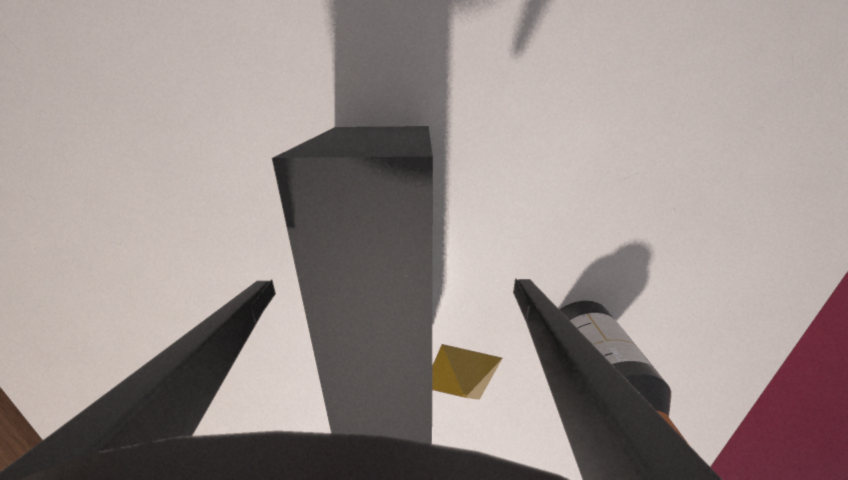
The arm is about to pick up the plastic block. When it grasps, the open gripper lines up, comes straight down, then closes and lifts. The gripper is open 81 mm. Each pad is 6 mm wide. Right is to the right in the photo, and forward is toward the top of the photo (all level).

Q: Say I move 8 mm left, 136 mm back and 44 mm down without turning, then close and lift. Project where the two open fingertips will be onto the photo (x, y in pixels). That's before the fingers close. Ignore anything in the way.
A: [332, 423] and [457, 423]

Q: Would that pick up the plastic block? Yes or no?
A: No
